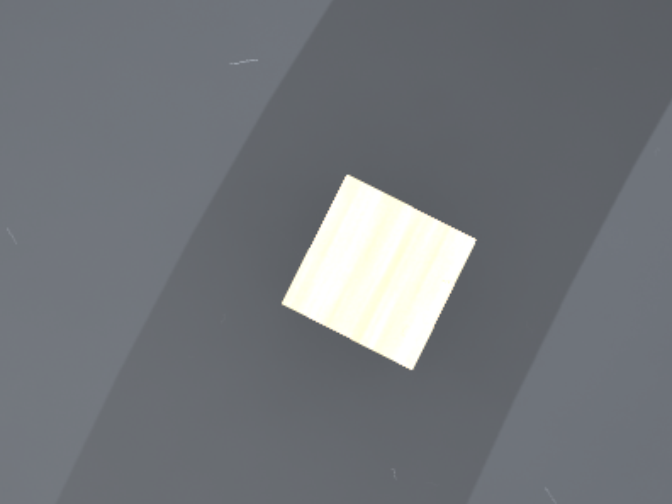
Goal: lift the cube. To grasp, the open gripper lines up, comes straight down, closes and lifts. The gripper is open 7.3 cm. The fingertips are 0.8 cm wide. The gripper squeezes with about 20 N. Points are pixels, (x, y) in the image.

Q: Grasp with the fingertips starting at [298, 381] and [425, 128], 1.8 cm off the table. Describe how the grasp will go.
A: It's held firmly, and lifts cleanly.
